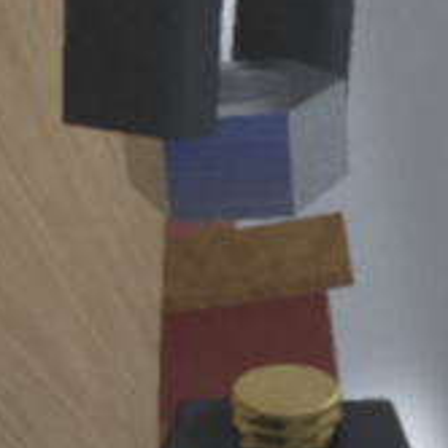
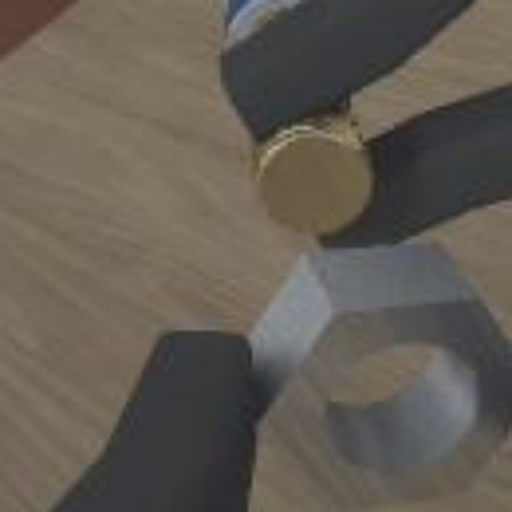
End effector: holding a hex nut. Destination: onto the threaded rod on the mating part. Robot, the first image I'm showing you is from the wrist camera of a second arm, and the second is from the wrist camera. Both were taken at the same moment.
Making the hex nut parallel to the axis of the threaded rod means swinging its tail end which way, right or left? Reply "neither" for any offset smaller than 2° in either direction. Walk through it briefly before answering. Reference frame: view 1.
Leading end at (237, 182)
10 mm back along its center line: (232, 111)
If it were straight, that would be at (237, 109)
The difference has a component of 4.9 px left
At about 7.65 px/mm, that's 4.9 / 7.65 = 0.6 mm
Its tail end leans asin(0.6 / 10) = 3° that way, so its leading end points right
Answer: Right
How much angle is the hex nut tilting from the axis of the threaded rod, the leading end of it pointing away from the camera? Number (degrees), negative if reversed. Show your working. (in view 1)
Leading end at (237, 182)
10 mm back along its center line: (232, 111)
If it were straight, that would be at (237, 109)
The difference has a component of 1.7 px closer to the camera
At about 1.41 px/mm, that's 1.7 / 1.41 = 1.2 mm
Its tail end leans asin(1.2 / 10) = 7° that way, so its leading end points farther from the camera
Answer: +7
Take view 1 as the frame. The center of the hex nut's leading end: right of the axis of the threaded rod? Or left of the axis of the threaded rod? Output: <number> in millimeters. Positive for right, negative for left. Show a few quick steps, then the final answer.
Leading end at (237, 182), threaded rod at (286, 387)
Gap along the axis ≈ 31.6 mm
Pushed straight on, it lands at (240, 387)
Its miss has a component of 45.3 px left
Scale that way ≈ 7.06 px/mm
Offset = 45.3 / 7.06 = 6.4 mm
Answer: -6.4
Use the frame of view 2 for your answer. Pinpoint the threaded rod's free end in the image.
(314, 185)
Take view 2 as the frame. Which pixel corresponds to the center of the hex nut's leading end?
(367, 344)
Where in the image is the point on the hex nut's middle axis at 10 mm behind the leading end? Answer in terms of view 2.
(392, 392)
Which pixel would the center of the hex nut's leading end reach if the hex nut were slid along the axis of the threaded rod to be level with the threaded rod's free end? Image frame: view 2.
(338, 222)
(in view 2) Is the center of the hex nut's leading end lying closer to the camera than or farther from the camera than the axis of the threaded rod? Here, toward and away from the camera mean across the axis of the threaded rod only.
Farther
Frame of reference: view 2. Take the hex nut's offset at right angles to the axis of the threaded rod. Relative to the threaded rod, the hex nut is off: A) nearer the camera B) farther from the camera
B
